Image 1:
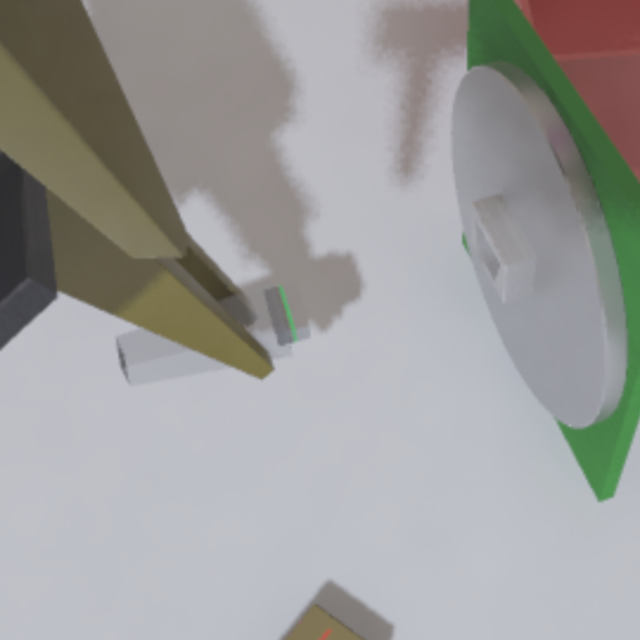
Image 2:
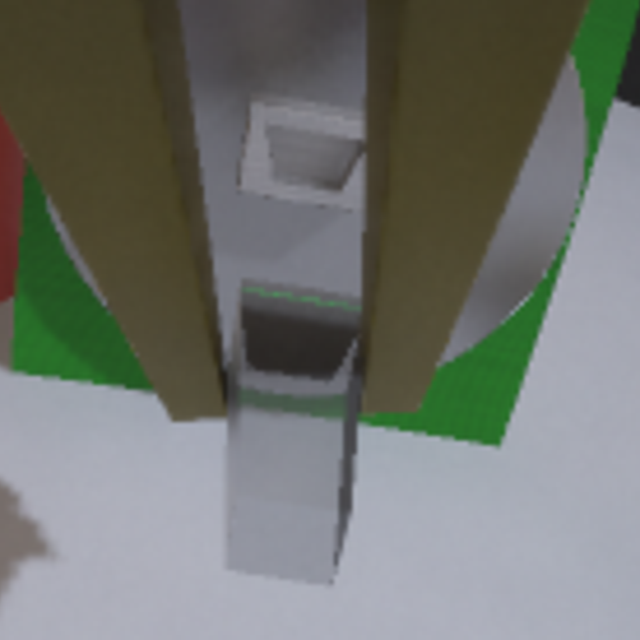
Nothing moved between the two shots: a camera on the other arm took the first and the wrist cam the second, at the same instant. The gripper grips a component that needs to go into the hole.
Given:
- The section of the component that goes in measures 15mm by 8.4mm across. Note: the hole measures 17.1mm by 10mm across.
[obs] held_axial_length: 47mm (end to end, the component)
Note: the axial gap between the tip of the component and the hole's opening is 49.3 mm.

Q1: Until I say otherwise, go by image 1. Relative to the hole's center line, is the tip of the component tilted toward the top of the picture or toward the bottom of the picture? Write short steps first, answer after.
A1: Tip at [304, 313]
30 mm back along its center line: [190, 343]
If it were straight, that would be at [191, 348]
The difference has a component of 5.0 px toward the top of the picture
At about 3.94 px/mm, that's 5.0 / 3.94 = 1.3 mm
Its back end leans asin(1.3 / 30) = 2° that way, so its tip points toward the bottom of the picture
=> Down
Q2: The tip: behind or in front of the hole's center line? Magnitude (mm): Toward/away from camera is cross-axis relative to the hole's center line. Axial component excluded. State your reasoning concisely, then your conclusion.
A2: Image 1: tip at [304, 313], hole at [486, 253]
Image 2: tip at [296, 315], hole at [312, 160]
Let g be the gap along the axis, d the offset away from image 1's camera, and s the offset downward in image 1
s ≈ 0.8 mm
In image 1 it looks 49.3 mm out along the axis: 0.96 g + 0.27 d = 49.3
In image 2 it looks -5.1 mm across the axis (right is positive): -0.83 d + 0.55 s = -5.1
Solving: g = 49.5 mm, d = 6.7 mm
=> 6.7 mm behind
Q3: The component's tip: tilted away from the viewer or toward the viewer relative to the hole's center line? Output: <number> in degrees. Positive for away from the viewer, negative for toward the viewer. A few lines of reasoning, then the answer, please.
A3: If it were straight, the component would be seen about 85° from end-on
It's seen about 87° from end-on
Its back end leans 87 - 85 = 2° away from the viewer, so its tip points toward the viewer
=> -2
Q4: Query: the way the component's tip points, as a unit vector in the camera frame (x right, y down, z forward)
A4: [0.96, -0.26, 0.13]
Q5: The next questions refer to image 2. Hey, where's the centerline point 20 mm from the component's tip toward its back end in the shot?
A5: [293, 391]
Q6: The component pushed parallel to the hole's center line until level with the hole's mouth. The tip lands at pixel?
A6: [286, 189]
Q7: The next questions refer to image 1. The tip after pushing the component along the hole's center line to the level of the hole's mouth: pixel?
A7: [481, 258]
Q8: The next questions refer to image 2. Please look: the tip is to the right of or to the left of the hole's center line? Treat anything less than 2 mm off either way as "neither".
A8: Left
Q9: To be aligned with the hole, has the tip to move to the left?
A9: No
